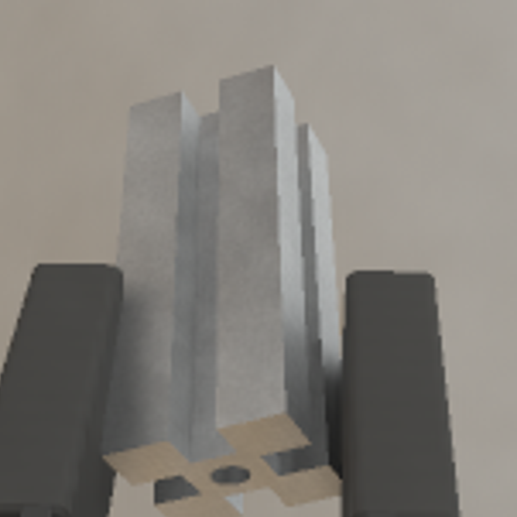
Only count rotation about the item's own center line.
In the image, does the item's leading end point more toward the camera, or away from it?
Away
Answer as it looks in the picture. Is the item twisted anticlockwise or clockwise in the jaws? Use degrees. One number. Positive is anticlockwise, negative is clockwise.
21
